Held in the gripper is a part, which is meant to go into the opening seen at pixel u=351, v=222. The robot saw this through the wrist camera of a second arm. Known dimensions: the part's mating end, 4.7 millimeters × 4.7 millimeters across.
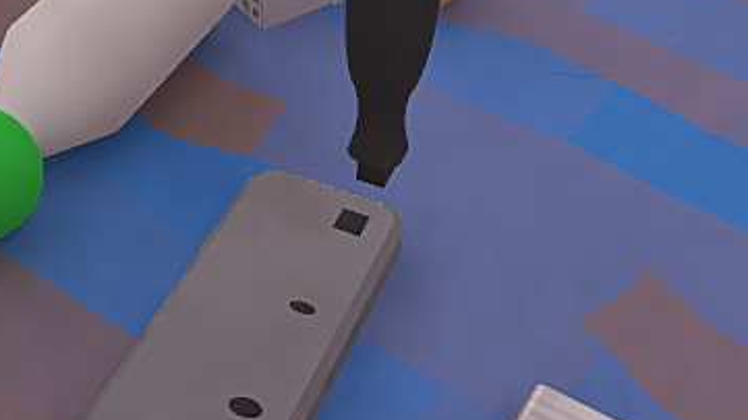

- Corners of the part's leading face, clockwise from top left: [367, 161], [394, 170], [383, 189], [356, 180]
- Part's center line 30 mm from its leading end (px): [390, 26]
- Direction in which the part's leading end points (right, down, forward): [-0.09, 0.70, 0.71]
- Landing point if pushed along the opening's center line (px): [366, 266]
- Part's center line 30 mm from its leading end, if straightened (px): [390, 26]
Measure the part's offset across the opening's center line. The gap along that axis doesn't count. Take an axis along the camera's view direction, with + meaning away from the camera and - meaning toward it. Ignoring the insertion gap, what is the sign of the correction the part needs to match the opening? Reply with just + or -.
+
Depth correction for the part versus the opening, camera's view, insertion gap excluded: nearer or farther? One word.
farther
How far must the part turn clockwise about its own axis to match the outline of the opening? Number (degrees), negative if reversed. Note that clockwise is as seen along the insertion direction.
0
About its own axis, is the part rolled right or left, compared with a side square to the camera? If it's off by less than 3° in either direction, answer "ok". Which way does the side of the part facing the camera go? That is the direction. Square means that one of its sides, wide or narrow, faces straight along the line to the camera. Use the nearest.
Left
